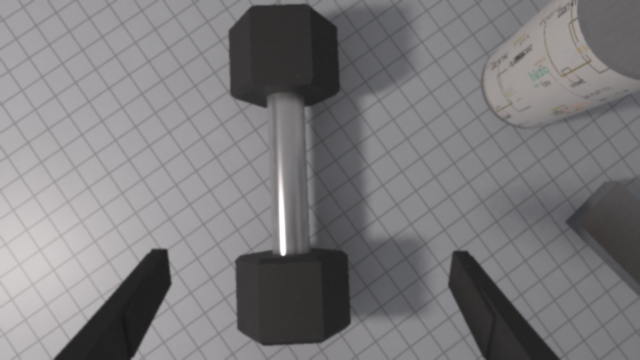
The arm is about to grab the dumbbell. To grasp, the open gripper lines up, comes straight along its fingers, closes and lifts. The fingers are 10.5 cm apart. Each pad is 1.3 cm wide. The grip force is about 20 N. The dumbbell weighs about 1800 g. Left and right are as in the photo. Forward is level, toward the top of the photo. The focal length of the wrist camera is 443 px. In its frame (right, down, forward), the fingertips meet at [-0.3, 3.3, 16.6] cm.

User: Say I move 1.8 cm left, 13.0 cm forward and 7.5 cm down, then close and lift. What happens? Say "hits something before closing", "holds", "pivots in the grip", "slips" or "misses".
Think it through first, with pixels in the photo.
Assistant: Open fingertips: [185, 16] and [371, 20]
Their height above the table: 7.0 cm
Way in: clear.
Between the pads: nothing. They close 0.6 cm short of it.
Answer: misses

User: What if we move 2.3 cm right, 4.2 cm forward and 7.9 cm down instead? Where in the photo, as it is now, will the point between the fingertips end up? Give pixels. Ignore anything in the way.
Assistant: [352, 174]

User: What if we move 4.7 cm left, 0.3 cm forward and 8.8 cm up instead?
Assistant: [41, 312]

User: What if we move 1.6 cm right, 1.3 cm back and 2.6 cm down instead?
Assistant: [346, 291]

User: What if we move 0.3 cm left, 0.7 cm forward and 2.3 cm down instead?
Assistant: [303, 243]
